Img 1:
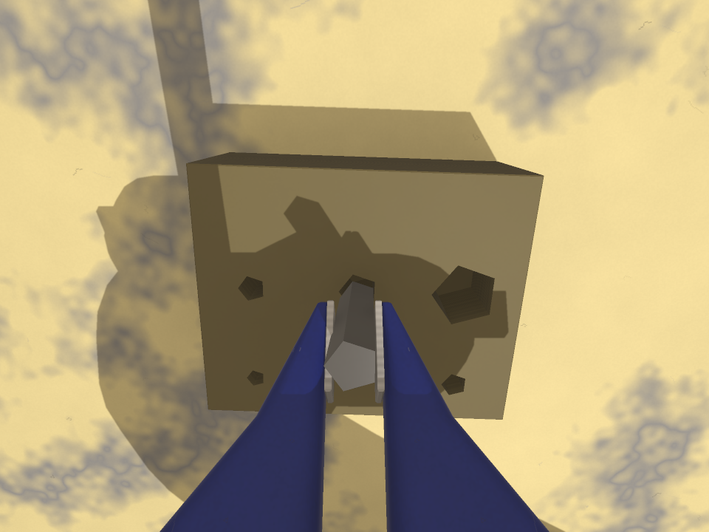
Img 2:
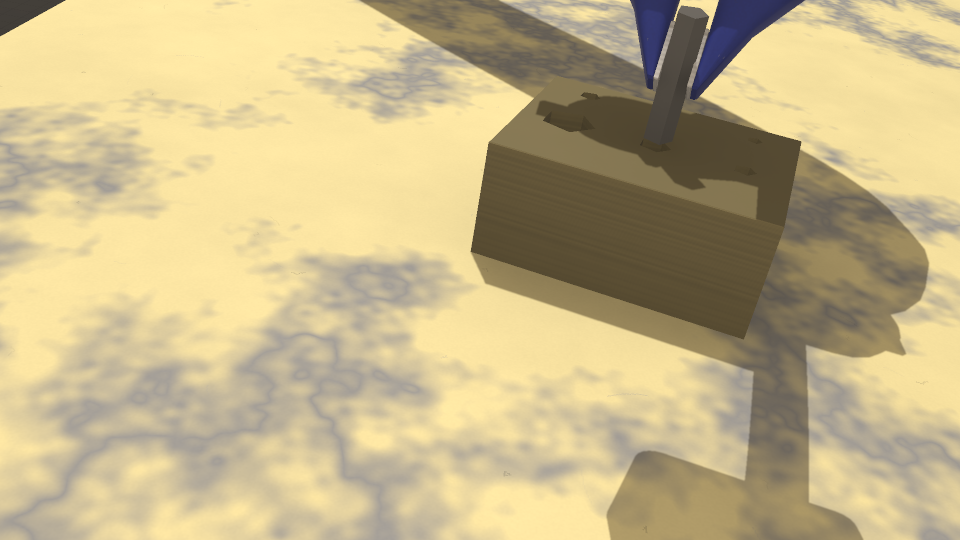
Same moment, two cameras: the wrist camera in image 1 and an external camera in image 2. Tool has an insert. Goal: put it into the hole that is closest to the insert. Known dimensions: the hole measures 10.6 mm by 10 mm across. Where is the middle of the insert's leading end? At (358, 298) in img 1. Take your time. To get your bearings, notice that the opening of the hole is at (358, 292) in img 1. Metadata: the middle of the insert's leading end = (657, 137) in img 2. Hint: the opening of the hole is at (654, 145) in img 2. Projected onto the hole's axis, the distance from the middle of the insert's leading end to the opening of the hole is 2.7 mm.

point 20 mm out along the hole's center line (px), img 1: (358, 324)
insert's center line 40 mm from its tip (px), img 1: (352, 358)
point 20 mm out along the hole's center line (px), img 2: (670, 88)
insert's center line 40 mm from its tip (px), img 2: (689, 22)
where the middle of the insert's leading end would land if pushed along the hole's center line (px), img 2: (655, 144)
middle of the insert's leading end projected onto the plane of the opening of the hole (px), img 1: (358, 294)
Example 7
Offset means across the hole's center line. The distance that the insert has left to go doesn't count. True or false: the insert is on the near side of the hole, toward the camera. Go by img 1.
False
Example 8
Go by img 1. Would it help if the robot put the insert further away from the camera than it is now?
No
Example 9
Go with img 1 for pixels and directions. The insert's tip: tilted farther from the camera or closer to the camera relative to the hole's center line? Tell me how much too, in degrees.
farther, 7°
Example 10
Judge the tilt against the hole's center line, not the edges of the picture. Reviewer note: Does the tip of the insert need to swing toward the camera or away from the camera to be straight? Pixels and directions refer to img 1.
The tip needs to swing 7° toward the camera.
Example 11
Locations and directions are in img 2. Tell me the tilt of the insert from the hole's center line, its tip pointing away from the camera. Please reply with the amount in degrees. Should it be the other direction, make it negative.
7
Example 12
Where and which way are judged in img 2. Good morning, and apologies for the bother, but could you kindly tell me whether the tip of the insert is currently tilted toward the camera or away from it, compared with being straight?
Away
